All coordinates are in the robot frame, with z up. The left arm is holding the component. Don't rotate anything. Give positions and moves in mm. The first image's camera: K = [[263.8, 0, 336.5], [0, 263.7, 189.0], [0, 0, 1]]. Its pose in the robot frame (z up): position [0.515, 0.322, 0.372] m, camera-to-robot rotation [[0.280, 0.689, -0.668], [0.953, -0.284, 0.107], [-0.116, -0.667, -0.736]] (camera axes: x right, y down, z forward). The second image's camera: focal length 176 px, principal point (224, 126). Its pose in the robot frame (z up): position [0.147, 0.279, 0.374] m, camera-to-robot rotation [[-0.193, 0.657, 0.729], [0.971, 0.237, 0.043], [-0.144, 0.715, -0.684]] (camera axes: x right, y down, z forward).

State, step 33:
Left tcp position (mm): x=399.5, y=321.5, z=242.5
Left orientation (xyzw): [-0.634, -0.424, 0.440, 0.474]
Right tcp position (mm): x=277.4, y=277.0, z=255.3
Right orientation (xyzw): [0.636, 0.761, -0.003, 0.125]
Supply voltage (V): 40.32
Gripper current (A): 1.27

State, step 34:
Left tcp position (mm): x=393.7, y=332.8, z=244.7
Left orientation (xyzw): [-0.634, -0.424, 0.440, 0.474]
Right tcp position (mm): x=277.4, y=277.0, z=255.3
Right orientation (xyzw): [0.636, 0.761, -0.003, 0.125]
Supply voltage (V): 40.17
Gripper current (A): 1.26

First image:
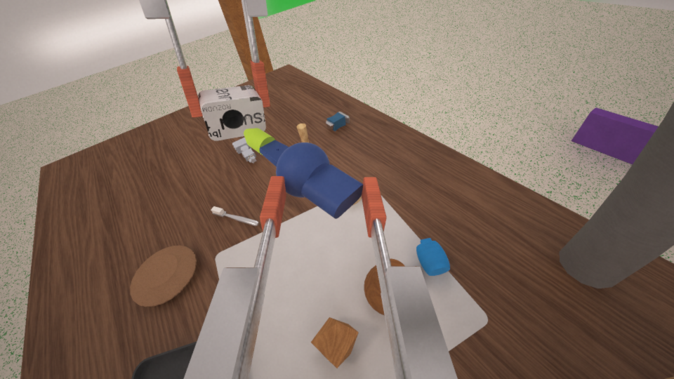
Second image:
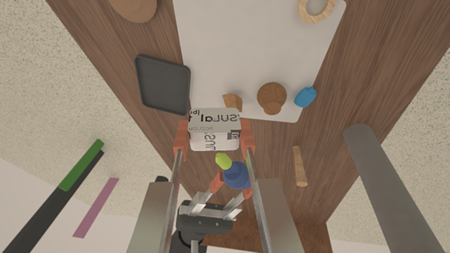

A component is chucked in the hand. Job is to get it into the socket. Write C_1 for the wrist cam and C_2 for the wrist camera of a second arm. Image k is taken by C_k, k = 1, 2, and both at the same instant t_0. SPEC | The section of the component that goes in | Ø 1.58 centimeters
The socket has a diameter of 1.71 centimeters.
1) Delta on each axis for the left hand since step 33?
x=-5.8, y=11.3, z=2.2

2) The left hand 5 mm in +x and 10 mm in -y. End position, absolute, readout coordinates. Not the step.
x=398.7, y=322.8, z=244.7
